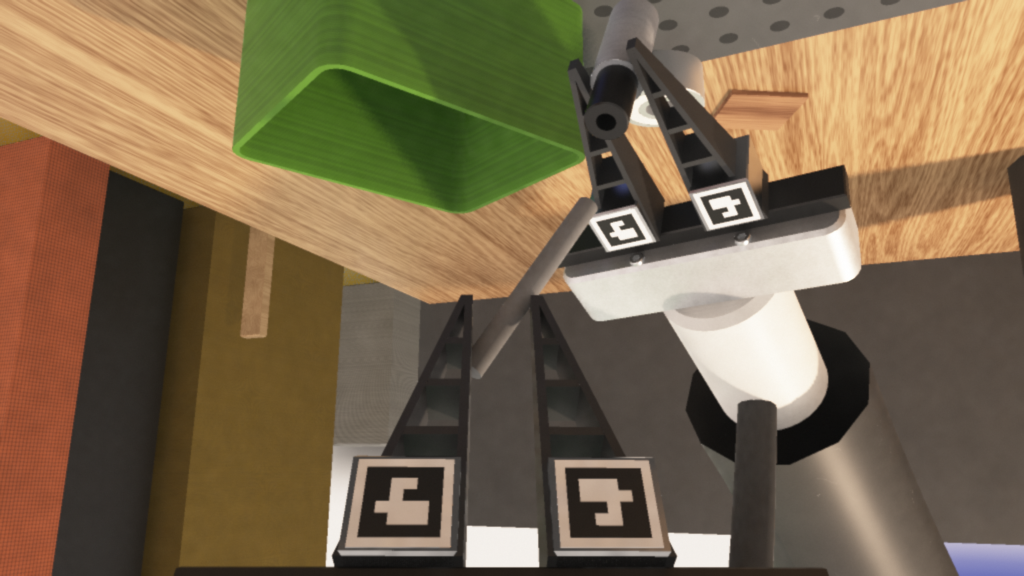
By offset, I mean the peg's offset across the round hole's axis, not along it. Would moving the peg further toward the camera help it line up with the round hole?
Yes
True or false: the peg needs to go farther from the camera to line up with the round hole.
False
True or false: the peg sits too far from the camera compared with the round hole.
True
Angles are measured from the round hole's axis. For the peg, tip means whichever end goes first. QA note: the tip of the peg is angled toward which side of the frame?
Right
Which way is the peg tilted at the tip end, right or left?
Right
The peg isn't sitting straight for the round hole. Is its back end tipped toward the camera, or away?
Away
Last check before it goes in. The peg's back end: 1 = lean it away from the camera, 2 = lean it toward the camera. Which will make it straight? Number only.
2
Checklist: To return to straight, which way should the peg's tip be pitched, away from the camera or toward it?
The tip should be pitched 9° away from the camera.
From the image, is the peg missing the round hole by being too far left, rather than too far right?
No
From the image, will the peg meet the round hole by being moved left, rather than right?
Yes
